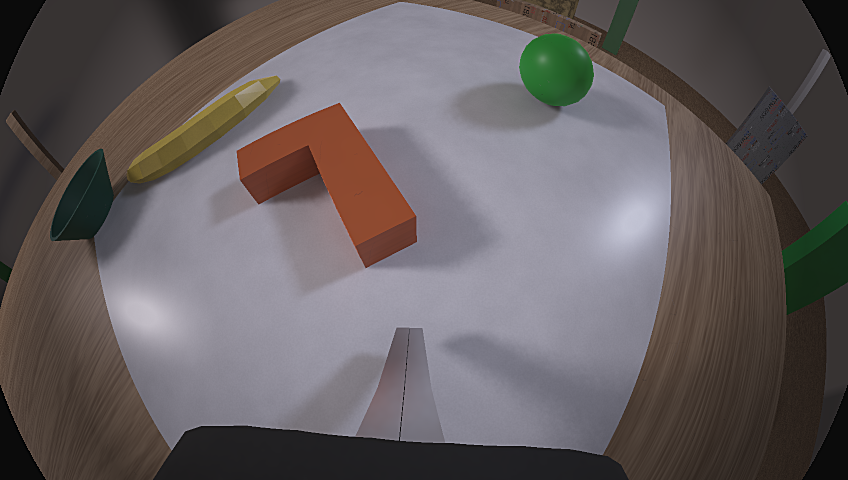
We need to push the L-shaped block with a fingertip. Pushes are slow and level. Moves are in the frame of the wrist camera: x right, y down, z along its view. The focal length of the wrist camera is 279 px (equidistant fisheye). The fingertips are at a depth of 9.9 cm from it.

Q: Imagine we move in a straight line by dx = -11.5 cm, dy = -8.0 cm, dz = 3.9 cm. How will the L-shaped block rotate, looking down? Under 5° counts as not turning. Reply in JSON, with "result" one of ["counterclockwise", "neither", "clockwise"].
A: {"result": "clockwise"}

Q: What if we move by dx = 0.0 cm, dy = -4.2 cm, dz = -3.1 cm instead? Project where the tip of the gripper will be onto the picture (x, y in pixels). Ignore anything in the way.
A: (402, 210)
